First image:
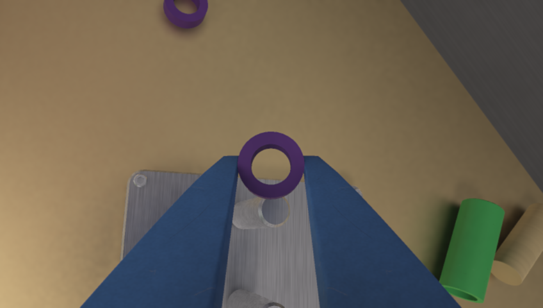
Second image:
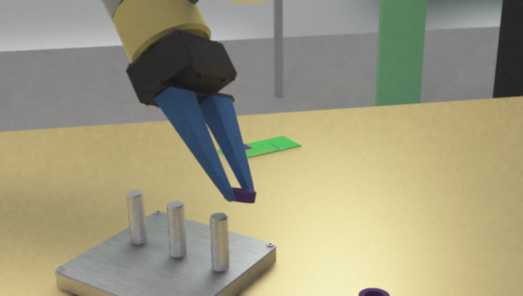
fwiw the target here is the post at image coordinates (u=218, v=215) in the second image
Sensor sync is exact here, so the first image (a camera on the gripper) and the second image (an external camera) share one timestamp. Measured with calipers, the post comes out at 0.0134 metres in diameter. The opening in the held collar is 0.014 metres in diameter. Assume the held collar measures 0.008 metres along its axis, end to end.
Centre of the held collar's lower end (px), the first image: [271, 167]
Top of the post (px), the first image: [275, 209]
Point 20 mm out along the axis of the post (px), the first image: [296, 206]
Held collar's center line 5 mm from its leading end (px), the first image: [271, 165]
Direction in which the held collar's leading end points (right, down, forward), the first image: [0.00, 0.18, 0.98]
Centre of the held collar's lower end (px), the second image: [239, 200]
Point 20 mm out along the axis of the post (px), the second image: [217, 191]
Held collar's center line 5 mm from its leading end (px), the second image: [240, 193]
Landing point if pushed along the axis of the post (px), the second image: [239, 216]
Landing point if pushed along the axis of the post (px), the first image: [259, 172]
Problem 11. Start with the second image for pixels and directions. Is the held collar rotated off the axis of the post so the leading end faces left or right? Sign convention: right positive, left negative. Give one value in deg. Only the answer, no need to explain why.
-11
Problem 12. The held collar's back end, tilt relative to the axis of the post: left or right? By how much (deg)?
Right, 11°
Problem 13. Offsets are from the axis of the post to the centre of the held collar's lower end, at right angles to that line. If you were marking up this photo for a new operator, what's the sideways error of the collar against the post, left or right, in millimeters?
Right, 15.4 mm
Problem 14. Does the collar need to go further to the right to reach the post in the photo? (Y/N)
N
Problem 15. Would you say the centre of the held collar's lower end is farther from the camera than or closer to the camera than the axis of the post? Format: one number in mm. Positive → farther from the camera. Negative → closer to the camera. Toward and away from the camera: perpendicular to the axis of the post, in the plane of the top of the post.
-2.6
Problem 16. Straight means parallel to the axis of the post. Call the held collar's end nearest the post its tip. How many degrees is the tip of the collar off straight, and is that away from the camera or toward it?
18°, toward the camera
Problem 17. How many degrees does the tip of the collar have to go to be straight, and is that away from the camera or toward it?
18°, away from the camera
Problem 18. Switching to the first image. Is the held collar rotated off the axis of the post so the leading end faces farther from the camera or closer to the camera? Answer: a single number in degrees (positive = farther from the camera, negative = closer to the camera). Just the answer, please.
+20
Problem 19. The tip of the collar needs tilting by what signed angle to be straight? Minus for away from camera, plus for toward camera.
+20°
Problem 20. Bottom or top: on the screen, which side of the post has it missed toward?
top
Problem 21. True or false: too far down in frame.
False
